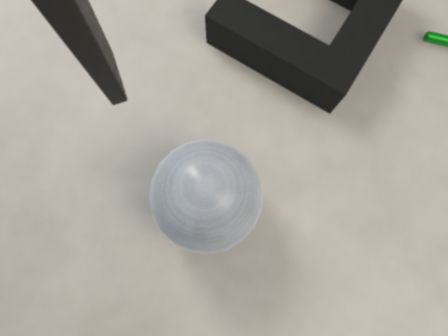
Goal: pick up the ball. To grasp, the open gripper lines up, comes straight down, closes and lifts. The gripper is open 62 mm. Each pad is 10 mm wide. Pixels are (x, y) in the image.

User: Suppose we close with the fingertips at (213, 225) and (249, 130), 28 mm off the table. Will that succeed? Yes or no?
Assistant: No
